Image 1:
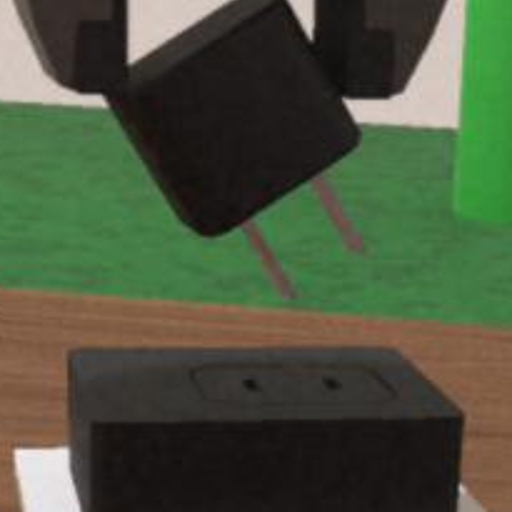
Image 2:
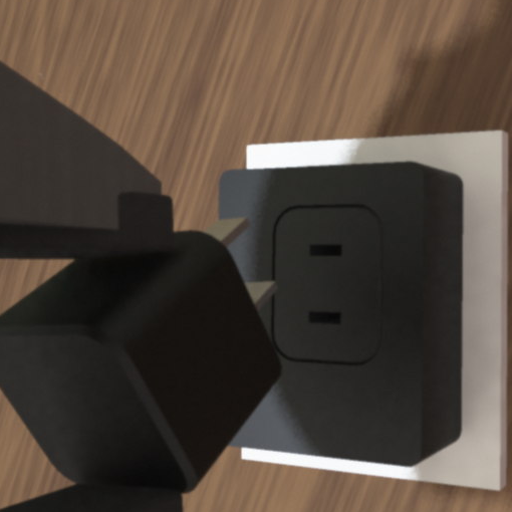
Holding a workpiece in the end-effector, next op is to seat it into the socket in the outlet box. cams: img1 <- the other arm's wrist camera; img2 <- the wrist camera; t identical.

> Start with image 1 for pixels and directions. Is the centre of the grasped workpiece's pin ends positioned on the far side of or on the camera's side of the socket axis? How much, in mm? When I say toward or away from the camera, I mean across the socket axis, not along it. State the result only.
6.2 mm to the far side

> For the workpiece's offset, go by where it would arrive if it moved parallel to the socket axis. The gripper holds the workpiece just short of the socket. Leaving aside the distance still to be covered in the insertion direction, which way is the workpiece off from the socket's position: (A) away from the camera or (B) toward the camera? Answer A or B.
A

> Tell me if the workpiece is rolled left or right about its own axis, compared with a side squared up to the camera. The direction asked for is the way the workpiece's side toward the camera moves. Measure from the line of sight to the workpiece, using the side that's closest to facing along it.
Right

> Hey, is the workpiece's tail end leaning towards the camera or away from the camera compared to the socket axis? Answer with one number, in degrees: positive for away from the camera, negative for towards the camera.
-8

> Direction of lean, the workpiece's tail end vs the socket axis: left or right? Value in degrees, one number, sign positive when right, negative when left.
-32

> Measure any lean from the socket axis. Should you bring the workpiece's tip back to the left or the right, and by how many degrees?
The left, 32°

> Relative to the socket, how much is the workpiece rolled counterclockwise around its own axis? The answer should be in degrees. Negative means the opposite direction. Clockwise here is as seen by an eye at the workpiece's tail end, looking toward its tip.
4

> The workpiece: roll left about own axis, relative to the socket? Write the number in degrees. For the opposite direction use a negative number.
-4
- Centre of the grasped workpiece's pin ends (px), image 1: (323, 273)
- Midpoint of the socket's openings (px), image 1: (291, 384)
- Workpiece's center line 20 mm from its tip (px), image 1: (258, 161)
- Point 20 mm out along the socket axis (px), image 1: (296, 254)
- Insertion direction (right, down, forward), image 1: [-0.05, 0.94, 0.35]
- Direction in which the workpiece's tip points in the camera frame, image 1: [0.48, 0.77, 0.42]
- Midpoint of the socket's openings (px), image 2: (325, 283)
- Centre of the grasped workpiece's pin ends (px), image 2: (249, 253)
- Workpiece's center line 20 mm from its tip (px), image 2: (177, 324)
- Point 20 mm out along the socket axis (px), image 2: (259, 286)
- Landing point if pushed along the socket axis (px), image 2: (302, 254)
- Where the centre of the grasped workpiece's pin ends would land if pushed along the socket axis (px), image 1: (319, 375)

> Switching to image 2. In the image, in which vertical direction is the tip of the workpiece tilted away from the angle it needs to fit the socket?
Up

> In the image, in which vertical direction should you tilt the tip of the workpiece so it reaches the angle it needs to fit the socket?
Down

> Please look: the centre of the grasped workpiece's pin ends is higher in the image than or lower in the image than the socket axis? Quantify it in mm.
5.6 mm higher

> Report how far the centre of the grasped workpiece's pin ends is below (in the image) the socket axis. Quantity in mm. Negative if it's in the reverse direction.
-5.6
